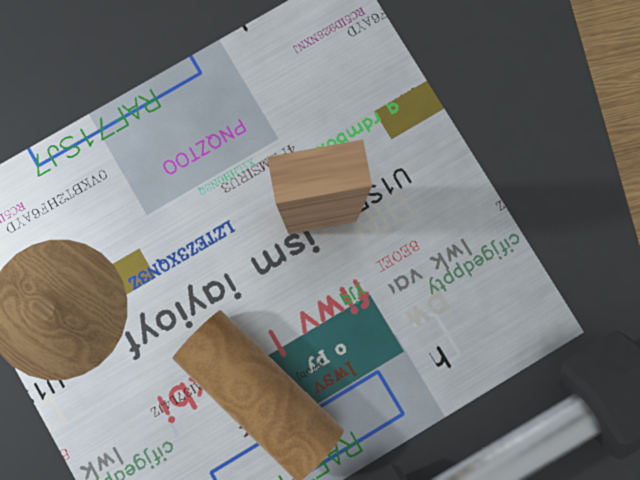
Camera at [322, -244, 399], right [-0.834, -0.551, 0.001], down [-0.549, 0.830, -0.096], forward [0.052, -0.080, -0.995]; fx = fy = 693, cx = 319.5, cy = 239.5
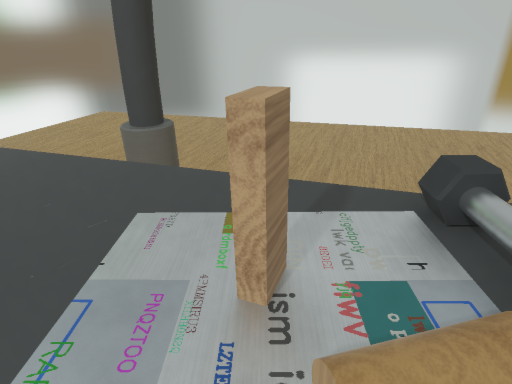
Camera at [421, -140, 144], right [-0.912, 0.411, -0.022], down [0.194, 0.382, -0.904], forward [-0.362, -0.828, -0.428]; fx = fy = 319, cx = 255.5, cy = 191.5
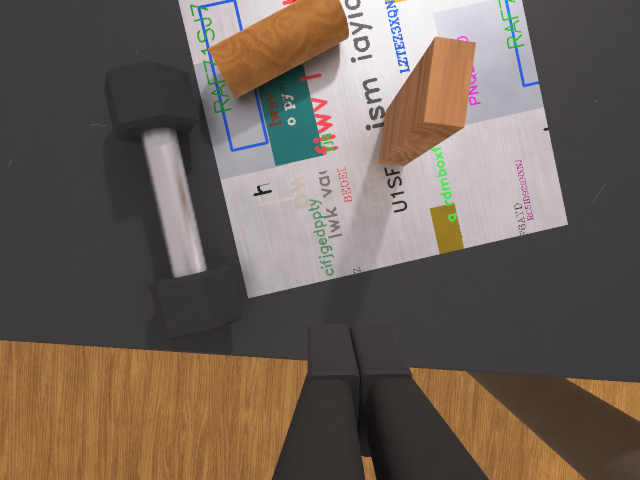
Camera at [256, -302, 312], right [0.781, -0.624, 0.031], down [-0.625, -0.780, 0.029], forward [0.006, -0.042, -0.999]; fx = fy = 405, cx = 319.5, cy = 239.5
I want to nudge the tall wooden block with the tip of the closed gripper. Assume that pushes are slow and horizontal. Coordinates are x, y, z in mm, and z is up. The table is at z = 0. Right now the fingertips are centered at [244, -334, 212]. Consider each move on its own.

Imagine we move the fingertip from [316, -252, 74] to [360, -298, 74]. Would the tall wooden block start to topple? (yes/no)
yes

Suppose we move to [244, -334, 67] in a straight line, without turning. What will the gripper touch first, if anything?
Nothing

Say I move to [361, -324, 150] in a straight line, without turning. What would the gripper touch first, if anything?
Nothing
